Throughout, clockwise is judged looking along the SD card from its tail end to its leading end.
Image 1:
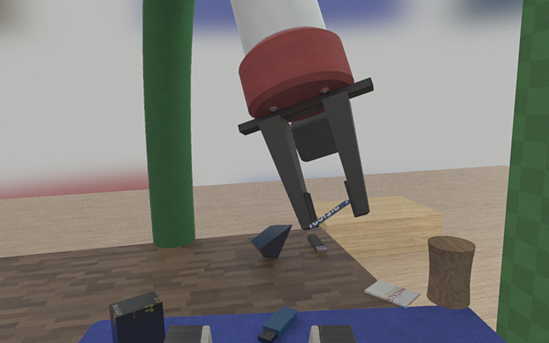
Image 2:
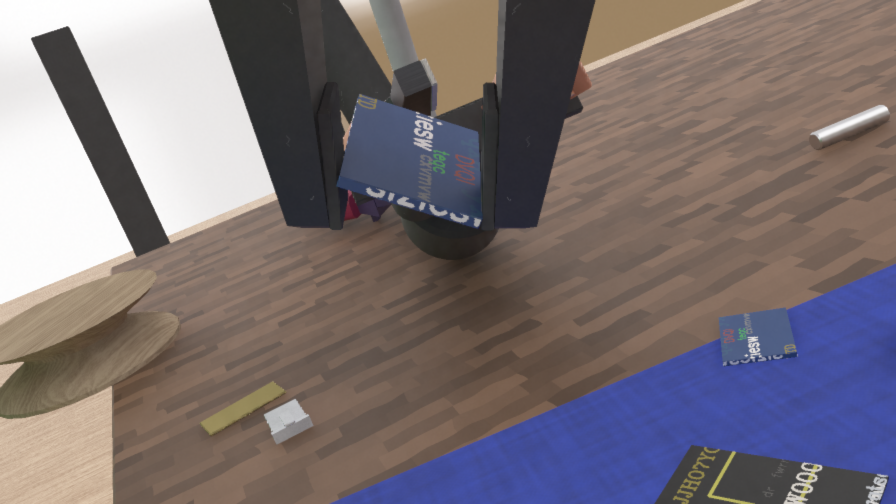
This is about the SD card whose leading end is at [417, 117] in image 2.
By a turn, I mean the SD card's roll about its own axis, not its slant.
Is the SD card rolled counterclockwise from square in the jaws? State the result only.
No

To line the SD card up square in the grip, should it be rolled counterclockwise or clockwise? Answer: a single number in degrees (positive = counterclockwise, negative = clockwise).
+19

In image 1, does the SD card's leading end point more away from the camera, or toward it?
Toward
